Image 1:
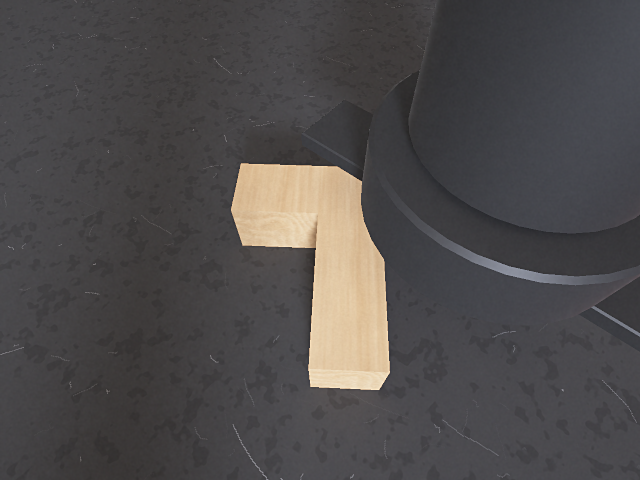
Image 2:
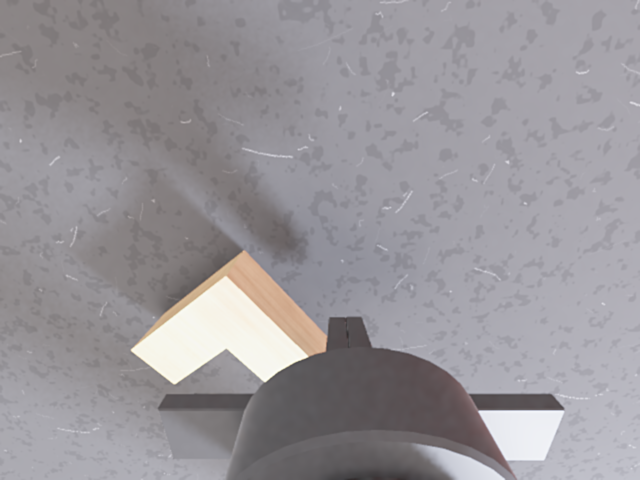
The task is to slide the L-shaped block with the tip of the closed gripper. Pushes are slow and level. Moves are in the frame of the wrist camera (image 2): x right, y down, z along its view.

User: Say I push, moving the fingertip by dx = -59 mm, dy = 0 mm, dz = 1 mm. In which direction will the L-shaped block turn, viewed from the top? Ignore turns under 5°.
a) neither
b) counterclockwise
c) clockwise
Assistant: b
